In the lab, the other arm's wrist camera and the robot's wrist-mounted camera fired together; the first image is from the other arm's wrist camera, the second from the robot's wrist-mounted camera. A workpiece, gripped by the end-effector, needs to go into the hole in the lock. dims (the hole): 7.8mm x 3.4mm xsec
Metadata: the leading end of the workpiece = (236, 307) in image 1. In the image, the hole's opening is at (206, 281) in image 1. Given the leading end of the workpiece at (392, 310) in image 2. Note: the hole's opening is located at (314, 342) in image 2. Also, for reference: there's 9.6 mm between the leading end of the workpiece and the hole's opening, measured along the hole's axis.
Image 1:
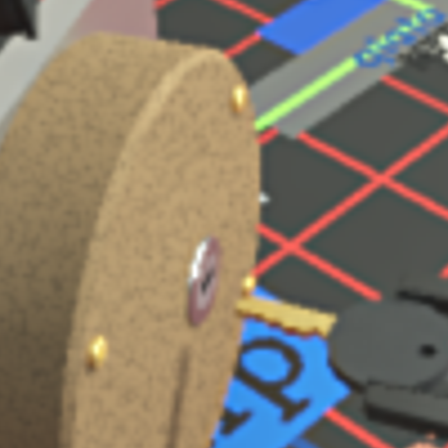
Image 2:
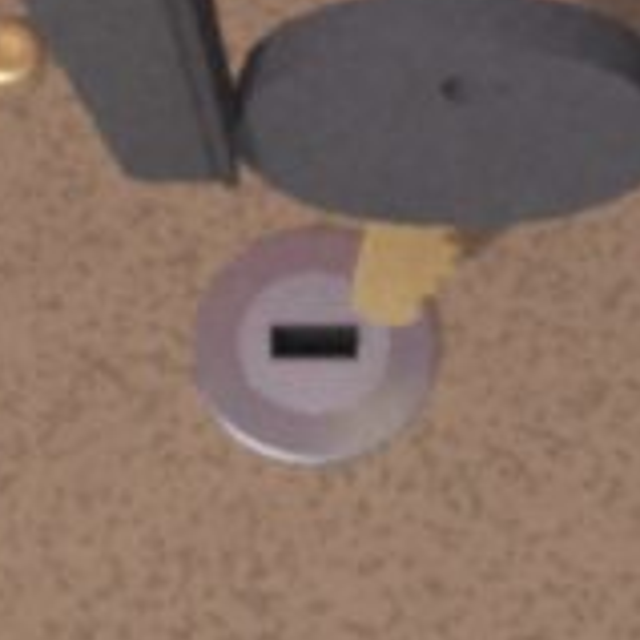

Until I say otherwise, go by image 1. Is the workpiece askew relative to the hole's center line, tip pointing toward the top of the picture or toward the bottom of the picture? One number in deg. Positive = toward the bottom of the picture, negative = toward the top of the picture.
-3
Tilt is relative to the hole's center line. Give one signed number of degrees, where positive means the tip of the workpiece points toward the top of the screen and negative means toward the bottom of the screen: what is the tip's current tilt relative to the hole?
3
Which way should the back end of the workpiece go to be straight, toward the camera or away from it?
Away from the camera, by 5°.
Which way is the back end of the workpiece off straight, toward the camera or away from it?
Toward the camera, by 5°.
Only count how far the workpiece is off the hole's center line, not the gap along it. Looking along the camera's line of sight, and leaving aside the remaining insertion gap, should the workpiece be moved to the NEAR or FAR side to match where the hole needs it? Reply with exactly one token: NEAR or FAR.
FAR
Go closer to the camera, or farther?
Farther.
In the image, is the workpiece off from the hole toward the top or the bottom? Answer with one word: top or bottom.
bottom
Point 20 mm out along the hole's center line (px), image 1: (289, 298)
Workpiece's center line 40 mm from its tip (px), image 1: (404, 350)
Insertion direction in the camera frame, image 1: [-0.95, -0.19, 0.24]
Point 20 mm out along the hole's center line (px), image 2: (306, 253)
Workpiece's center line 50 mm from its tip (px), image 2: (486, 23)
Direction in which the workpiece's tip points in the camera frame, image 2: [-0.14, 0.24, 0.96]
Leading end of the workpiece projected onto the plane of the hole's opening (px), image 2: (391, 349)
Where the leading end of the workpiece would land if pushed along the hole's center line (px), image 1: (196, 299)
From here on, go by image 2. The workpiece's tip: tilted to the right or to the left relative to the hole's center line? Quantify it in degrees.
Left, 6°
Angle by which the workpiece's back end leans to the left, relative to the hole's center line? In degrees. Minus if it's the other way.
-6
